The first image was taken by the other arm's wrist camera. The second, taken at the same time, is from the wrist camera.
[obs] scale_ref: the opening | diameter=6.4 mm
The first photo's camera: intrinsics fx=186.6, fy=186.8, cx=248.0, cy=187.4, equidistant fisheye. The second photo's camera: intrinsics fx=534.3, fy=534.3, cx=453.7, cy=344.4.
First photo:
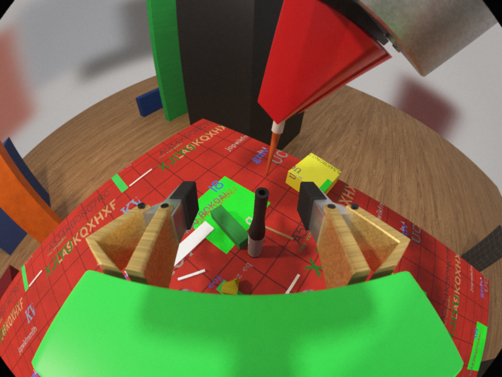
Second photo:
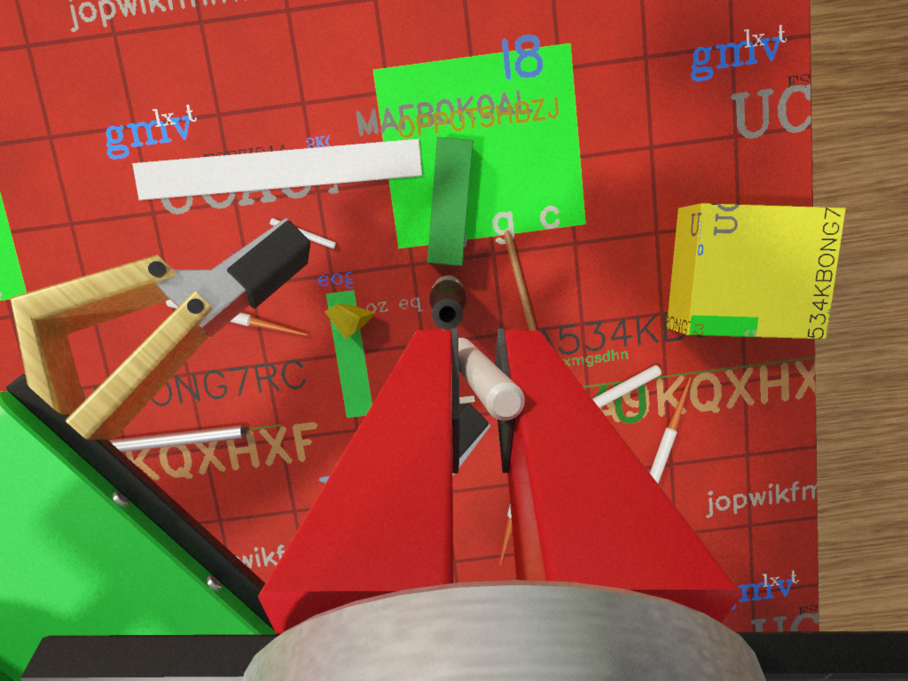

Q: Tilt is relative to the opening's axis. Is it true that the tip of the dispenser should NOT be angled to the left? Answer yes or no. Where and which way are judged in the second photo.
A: yes
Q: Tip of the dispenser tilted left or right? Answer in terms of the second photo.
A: Left
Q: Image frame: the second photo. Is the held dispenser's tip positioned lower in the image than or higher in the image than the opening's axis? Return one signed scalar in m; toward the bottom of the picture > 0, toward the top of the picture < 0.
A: 0.003
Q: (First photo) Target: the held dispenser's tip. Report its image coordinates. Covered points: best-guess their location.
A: (266, 175)
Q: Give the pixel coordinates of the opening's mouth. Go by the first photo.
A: (262, 192)
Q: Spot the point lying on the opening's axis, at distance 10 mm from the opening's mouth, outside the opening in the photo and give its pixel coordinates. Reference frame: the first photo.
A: (263, 184)
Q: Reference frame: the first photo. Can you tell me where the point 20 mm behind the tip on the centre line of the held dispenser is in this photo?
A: (271, 152)
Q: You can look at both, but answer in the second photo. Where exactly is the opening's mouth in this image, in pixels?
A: (447, 314)
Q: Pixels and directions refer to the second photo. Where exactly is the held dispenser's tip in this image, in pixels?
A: (443, 330)
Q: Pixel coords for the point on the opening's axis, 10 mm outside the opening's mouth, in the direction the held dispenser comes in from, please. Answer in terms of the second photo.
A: (447, 317)
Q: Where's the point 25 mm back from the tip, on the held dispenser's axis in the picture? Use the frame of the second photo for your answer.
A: (454, 343)
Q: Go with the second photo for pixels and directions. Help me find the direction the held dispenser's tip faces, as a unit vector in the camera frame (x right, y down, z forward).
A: [-0.15, -0.17, 0.97]
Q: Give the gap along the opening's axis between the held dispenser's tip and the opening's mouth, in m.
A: 0.023
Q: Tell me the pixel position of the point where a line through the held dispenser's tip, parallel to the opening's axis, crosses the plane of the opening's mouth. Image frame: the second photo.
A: (443, 322)
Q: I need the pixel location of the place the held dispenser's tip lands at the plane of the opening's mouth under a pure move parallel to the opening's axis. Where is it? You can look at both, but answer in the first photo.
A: (263, 195)
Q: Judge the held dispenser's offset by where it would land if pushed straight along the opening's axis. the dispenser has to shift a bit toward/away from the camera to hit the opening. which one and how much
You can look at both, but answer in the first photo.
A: away, 3 mm
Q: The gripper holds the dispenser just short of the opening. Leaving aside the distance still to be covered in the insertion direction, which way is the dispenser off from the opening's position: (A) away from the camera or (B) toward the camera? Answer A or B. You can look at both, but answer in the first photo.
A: B
